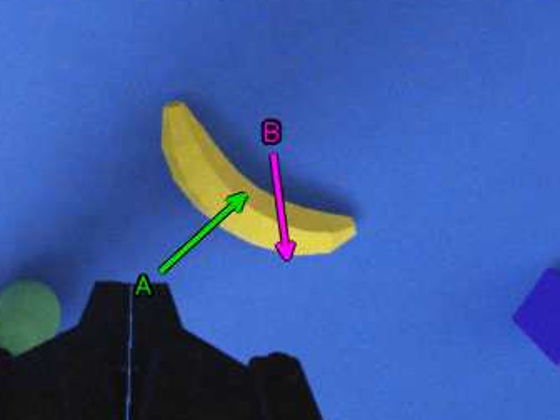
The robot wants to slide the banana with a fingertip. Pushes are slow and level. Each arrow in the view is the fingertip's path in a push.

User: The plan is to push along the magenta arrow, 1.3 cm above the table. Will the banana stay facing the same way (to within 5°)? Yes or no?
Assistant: No
